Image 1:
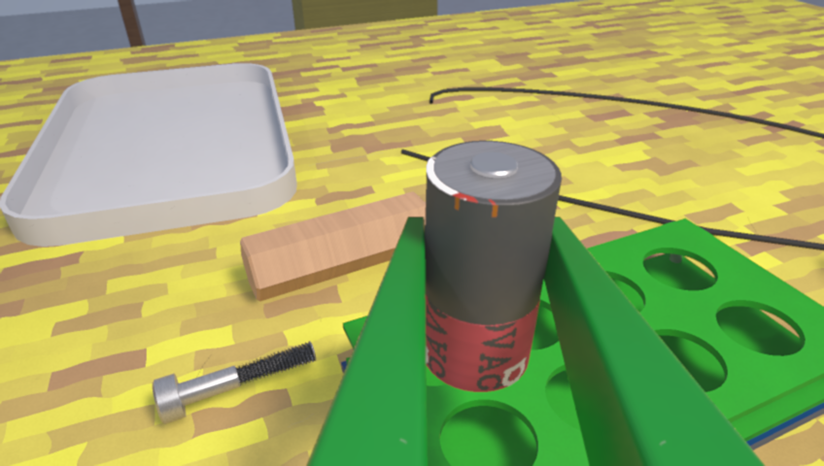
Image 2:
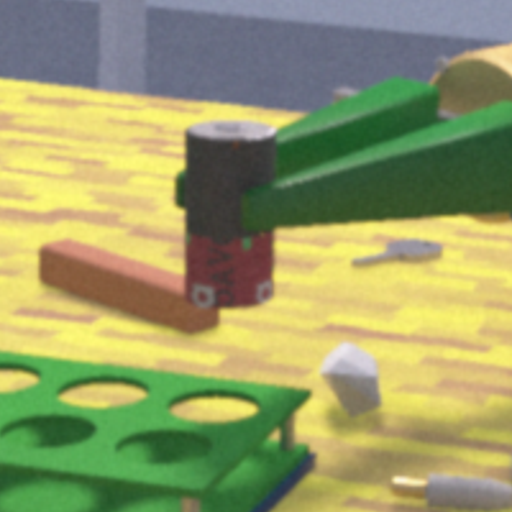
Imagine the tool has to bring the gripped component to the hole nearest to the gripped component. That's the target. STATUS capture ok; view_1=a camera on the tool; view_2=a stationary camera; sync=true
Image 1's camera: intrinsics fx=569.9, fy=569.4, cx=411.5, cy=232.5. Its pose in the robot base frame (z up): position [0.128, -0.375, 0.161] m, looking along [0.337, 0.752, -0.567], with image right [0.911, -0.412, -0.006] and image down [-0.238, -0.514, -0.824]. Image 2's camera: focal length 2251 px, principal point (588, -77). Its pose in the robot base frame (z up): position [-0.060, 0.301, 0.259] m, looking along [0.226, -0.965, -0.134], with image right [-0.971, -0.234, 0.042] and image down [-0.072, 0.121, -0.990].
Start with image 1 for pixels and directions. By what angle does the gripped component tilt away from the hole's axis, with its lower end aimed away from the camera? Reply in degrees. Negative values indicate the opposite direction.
0
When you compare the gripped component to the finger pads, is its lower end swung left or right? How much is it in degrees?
left, 1°
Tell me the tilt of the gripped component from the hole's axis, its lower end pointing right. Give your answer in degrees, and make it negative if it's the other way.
-1
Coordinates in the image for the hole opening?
(488, 438)
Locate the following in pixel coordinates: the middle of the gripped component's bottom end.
(474, 350)
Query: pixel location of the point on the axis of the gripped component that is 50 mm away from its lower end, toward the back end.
(493, 168)
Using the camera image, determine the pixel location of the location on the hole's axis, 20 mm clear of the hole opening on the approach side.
(494, 390)
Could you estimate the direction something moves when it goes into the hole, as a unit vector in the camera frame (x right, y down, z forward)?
[0.01, 0.82, 0.57]
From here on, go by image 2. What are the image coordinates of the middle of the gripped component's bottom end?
(229, 297)
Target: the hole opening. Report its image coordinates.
(214, 405)
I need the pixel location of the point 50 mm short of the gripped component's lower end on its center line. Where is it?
(230, 128)
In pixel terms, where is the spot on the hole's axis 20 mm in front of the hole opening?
(215, 339)
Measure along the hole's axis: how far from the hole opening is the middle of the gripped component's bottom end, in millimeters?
34 mm
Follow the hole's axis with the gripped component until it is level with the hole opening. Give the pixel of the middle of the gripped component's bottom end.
(226, 410)
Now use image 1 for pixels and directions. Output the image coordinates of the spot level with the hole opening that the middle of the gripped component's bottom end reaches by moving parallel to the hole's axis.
(467, 437)
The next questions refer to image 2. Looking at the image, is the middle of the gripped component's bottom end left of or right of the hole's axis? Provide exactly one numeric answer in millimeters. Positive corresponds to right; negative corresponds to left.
4
